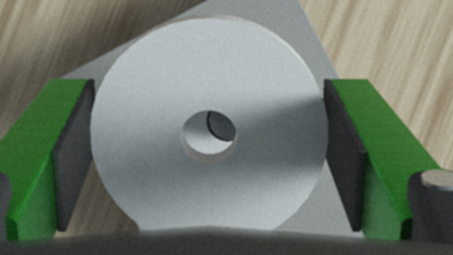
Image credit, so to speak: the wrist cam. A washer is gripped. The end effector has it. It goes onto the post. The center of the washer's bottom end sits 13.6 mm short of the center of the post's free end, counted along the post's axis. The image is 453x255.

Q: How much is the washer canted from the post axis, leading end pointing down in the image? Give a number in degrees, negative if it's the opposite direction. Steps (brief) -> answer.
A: Leading end at (209,127)
10 mm back along its center line: (208,144)
If it were straight, that would be at (209,127)
The difference has a component of 17.0 px down in the image
At about 6.13 px/mm, that's 17.0 / 6.13 = 2.8 mm
Its rear end leans asin(2.8 / 10) = 16° that way, so its leading end points up in the image
=> -16

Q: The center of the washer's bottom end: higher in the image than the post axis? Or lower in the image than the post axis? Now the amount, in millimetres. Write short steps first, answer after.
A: Leading end at (209,127), post at (230,119)
Gap along the axis ≈ 13.6 mm
Pushed straight on, it lands at (209,127)
Its miss has a component of 8.4 px down in the image
Scale that way ≈ 5.16 px/mm
Offset = 8.4 / 5.16 = 1.6 mm
=> lower, 1.6 mm

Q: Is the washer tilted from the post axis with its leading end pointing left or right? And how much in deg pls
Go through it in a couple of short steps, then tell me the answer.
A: Leading end at (209,127)
10 mm back along its center line: (208,144)
If it were straight, that would be at (209,127)
The difference has a component of 1.4 px left
At about 6.12 px/mm, that's 1.4 / 6.12 = 0.2 mm
Its rear end leans asin(0.2 / 10) = 1° that way, so its leading end points right
=> right, 1 degree

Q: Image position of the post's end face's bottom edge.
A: (230,140)

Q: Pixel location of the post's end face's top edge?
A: (230,98)

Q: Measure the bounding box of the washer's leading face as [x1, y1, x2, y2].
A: [97, 14, 323, 232]

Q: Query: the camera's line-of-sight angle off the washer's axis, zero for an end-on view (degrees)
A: 16 degrees
